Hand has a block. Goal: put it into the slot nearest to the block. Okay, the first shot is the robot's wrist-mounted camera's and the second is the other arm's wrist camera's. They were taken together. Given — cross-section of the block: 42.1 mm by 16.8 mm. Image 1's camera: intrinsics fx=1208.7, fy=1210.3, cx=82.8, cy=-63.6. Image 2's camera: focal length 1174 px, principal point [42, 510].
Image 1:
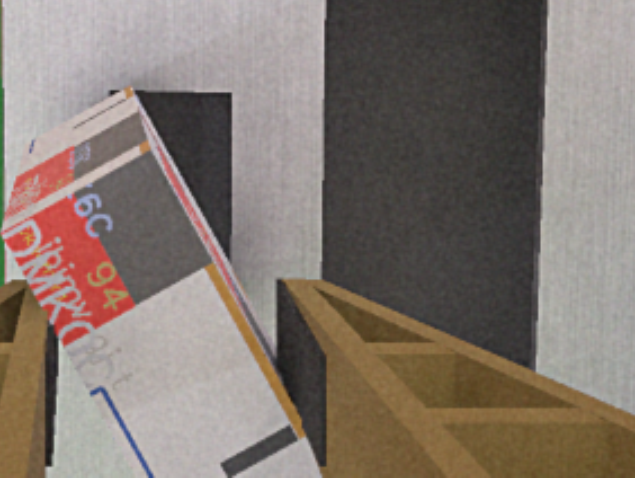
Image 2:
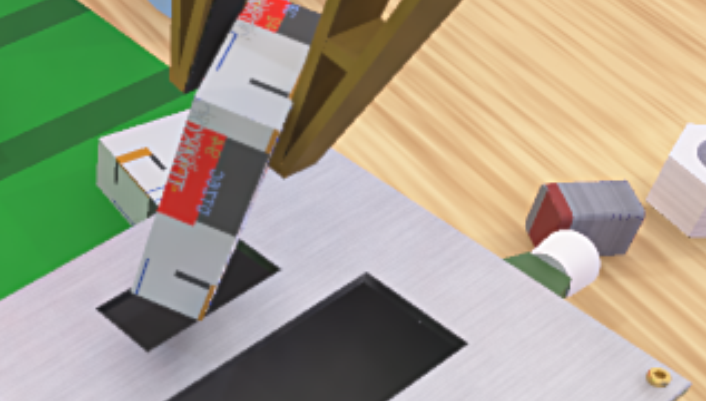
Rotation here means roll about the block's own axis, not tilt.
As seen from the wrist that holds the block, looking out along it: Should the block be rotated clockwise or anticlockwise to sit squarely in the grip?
Clockwise

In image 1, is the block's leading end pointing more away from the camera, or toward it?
Away

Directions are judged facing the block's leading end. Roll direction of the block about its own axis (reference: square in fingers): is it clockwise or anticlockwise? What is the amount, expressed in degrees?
Clockwise, 29 deg

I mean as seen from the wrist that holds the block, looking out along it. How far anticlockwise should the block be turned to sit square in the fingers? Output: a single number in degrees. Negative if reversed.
-29
